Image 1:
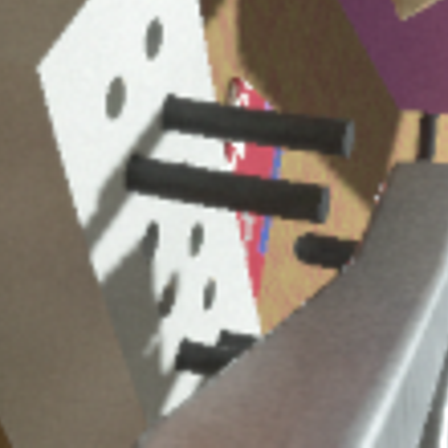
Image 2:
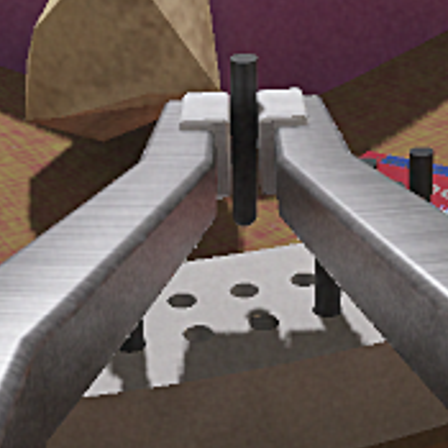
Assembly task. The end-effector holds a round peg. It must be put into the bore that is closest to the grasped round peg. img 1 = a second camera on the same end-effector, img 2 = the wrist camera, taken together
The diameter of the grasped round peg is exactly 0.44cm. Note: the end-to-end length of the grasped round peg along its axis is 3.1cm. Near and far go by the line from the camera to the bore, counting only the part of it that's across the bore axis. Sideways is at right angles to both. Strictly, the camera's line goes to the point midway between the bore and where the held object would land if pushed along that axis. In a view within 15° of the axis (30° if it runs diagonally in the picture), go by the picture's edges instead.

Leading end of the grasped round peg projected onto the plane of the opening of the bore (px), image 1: (204, 231)
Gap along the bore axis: 11.8 mm
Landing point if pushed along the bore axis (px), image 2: (245, 282)
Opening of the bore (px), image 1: (196, 240)
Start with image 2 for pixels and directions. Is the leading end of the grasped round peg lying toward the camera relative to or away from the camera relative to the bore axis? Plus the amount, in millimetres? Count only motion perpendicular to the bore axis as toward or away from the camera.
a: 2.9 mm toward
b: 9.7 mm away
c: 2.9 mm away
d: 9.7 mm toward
c
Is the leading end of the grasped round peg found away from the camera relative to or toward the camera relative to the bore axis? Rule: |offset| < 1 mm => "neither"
Away
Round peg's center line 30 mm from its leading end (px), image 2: (243, 64)
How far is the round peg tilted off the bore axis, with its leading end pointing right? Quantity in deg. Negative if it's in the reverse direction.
-1
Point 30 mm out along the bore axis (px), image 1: (435, 273)
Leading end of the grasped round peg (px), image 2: (244, 224)
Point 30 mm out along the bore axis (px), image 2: (241, 135)
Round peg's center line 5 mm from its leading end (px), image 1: (332, 252)
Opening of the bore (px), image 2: (244, 290)
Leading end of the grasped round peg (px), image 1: (294, 246)
